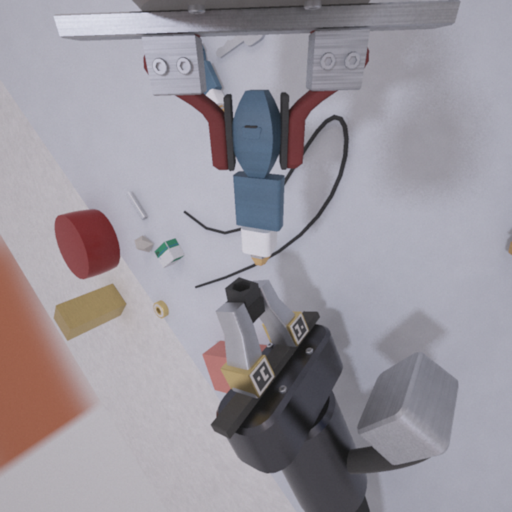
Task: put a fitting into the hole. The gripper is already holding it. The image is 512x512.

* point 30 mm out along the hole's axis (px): (234, 242)
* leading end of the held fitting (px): (260, 262)
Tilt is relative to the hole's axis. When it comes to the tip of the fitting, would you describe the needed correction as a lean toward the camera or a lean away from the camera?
Toward
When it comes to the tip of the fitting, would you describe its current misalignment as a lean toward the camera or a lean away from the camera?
Away
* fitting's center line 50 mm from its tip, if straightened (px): (247, 161)
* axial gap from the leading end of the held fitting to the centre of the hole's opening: 26.9 mm
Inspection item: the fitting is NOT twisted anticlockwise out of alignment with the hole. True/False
False
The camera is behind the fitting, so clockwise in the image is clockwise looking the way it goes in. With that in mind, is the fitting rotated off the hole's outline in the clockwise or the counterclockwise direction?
It's rotated off in the counterclockwise direction.
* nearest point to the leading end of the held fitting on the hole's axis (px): (235, 247)
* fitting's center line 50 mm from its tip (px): (258, 162)
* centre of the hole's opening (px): (241, 285)
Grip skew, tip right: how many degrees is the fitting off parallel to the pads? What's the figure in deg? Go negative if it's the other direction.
0
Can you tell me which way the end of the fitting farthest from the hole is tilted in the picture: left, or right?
Right
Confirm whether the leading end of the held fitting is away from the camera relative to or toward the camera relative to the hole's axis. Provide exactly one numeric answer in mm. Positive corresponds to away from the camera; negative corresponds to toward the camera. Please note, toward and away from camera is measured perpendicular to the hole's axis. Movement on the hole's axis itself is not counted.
-21.8
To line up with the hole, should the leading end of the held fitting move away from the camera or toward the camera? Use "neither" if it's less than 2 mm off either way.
away
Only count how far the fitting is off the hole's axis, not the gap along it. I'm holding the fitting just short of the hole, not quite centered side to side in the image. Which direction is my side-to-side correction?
Leftward.
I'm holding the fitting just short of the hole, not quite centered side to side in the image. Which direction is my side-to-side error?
Rightward.
